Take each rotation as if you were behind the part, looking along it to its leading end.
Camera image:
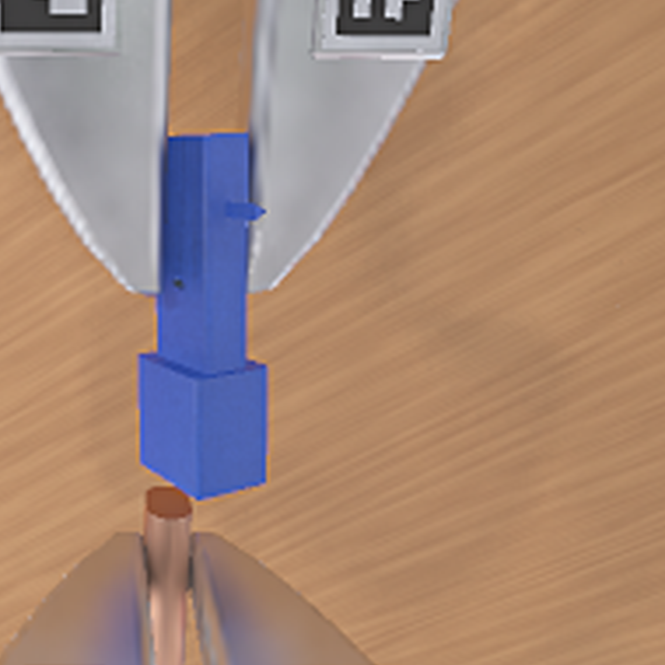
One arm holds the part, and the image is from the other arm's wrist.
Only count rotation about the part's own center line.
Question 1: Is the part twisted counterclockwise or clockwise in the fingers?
counterclockwise

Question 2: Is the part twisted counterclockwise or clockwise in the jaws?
counterclockwise
